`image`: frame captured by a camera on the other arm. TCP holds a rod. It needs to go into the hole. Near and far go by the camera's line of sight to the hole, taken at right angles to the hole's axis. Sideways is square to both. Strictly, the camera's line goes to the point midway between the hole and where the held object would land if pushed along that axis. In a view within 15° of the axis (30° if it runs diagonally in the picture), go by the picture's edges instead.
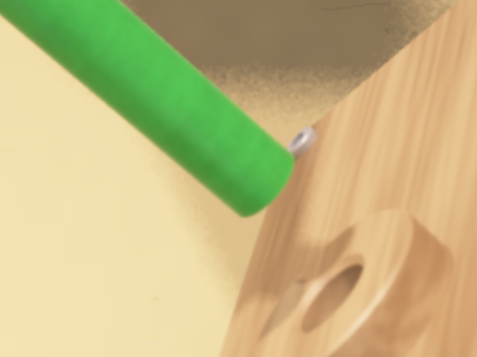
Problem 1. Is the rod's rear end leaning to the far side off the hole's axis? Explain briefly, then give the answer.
If it were straight, the rod would be seen about 74° from end-on
It's seen about 65° from end-on
Its rear end leans 74 - 65 = 9° to the near side, so its tip points to the far side
Answer: No
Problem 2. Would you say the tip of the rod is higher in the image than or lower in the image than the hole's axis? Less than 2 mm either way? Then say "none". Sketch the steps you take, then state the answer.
Tip at (264,184), hole at (327,294)
Gap along the axis ≈ 11.3 mm
Pushed straight in, it lands at (351,260)
Its miss has a component of 41.3 px toward the top of the picture
Scale that way ≈ 10.95 px/mm
Offset = 41.3 / 10.95 = 3.8 mm
Answer: Higher
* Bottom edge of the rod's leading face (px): (238,215)
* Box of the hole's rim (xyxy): [296, 259, 358, 329]
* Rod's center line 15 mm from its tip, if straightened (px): (141,77)
